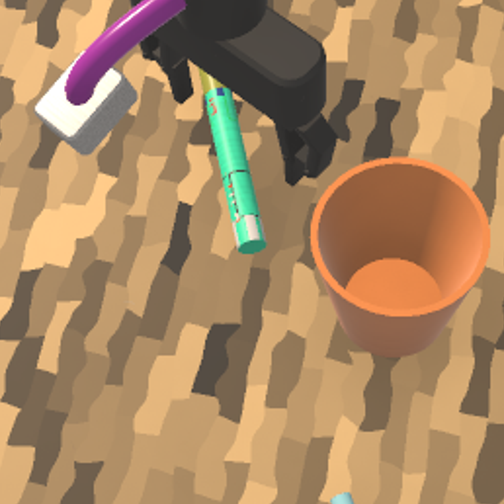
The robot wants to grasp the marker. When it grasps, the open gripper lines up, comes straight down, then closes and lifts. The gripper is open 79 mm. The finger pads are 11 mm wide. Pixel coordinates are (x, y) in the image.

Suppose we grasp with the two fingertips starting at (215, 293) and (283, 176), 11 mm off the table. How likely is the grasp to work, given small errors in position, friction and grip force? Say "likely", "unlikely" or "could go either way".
could go either way
